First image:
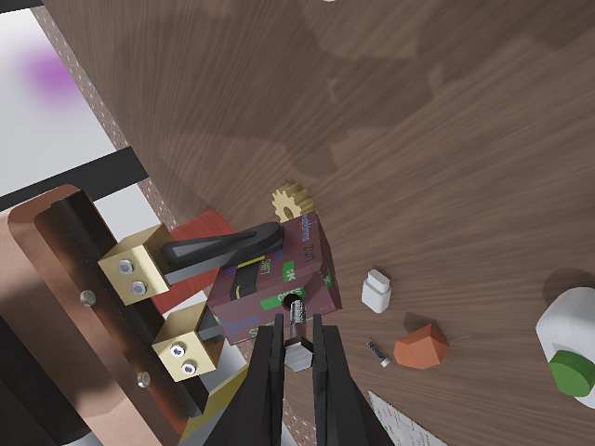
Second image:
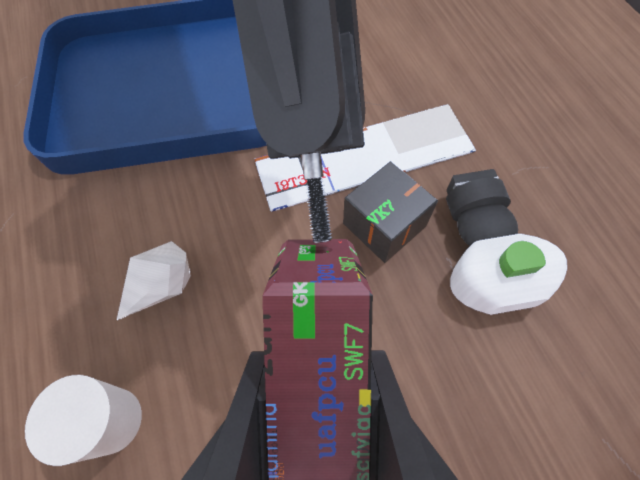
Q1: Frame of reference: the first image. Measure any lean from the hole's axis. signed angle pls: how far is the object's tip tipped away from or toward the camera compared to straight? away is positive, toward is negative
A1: +8°
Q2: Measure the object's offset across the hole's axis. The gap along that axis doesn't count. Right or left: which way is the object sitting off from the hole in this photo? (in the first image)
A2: right
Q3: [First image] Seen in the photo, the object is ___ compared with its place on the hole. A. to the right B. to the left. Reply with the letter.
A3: A
